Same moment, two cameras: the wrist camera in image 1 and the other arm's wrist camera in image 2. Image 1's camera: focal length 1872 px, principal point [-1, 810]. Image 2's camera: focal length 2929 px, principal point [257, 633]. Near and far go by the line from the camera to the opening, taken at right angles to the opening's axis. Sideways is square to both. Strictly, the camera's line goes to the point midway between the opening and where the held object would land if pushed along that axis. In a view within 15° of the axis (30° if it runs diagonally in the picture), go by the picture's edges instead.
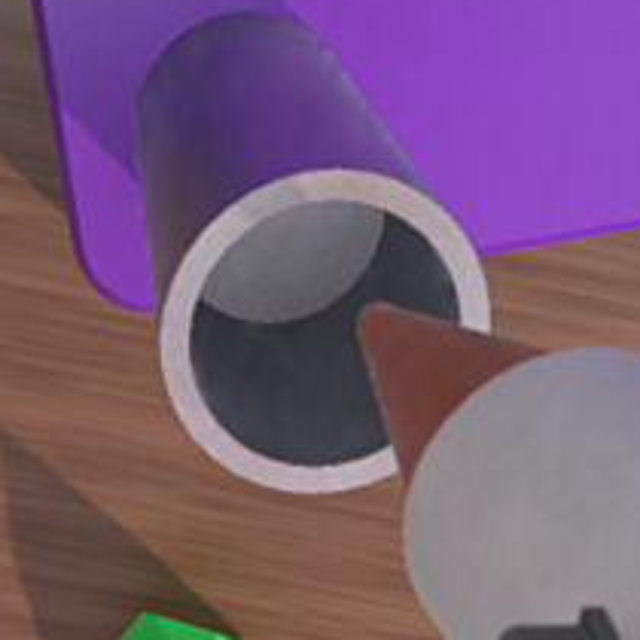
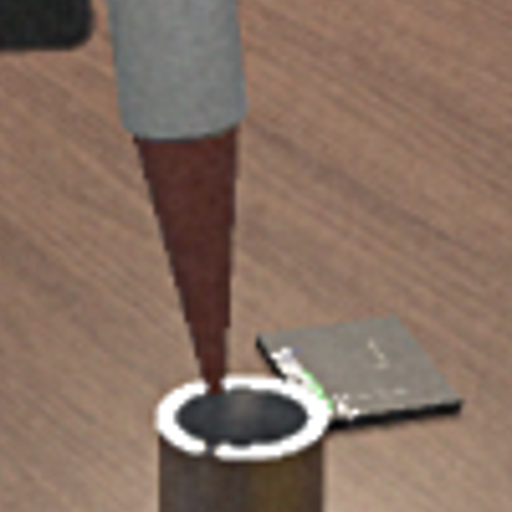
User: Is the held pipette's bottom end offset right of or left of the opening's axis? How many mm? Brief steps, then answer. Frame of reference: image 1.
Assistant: Tip at [376, 323], opening at [324, 338]
Gap along the axis ≈ 2.7 mm
Pushed straight in, it lands at [369, 308]
Its miss has a component of 53.1 px right
Scale that way ≈ 20.01 px/mm
Offset = 53.1 / 20.01 = 2.7 mm
So: right, 2.7 mm

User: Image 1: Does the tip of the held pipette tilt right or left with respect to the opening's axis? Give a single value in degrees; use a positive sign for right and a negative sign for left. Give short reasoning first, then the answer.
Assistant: Tip at [376, 323]
30 mm back along its center line: [578, 524]
If it were straight, that would be at [489, 554]
The difference has a component of 93.6 px right
At about 28.8 px/mm, that's 93.6 / 28.8 = 3.2 mm
Its back end leans asin(3.2 / 30) = 6° that way, so its tip points left
So: -6
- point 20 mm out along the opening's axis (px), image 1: [377, 473]
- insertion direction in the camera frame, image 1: [0.04, -0.51, 0.86]
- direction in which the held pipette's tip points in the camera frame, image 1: [-0.07, -0.47, 0.88]
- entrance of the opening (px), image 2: [241, 416]
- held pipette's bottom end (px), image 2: [215, 389]
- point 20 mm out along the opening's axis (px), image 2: [241, 233]
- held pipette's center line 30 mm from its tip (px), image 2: [183, 103]
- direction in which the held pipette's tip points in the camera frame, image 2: [0.10, 0.87, 0.48]
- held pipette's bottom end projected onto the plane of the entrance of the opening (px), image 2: [215, 414]

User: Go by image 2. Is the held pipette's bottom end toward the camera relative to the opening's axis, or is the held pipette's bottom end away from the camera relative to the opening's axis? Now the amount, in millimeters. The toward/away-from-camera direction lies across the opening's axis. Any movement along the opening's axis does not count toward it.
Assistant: away, 0.6 mm

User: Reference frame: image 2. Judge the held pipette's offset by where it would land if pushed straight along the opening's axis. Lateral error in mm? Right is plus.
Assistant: -2.6 mm

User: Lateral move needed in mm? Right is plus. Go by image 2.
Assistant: 2.6 mm
